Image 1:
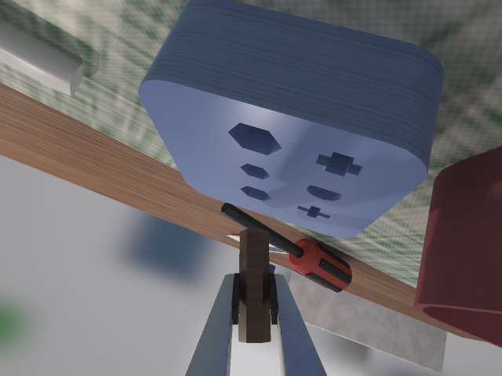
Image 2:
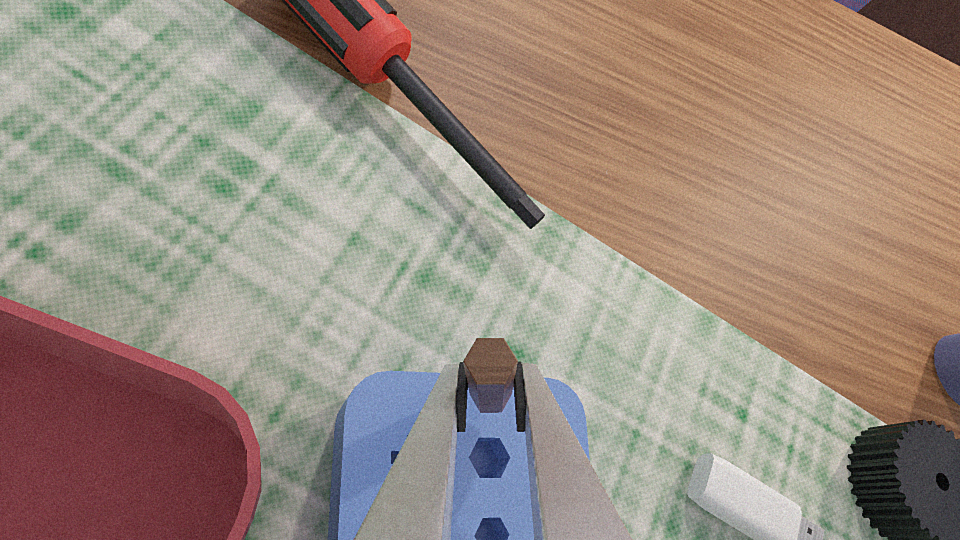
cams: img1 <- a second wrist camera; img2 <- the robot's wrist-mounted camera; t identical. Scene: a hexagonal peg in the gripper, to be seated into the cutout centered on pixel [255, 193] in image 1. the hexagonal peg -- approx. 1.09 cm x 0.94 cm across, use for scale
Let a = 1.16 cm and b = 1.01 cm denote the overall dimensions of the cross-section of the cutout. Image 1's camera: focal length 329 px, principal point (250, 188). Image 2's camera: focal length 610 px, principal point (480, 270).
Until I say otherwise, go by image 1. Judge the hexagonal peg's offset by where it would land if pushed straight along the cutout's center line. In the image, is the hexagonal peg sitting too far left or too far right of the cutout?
Right
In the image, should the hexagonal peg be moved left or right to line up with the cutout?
Left
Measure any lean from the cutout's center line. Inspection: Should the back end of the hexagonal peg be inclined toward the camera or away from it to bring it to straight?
The back end should be inclined 2.1° away from the camera.
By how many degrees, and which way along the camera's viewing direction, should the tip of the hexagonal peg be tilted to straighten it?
2.1° toward the camera
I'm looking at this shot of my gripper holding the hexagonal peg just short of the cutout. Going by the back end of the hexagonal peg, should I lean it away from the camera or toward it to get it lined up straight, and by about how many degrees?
Away from the camera, 2.1°
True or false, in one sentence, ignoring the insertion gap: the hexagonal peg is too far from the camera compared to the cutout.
True, it is too far from the camera.
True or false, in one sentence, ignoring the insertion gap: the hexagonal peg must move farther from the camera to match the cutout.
False, it must not move farther from the camera.
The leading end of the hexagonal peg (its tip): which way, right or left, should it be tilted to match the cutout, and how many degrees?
Right, 19.1°
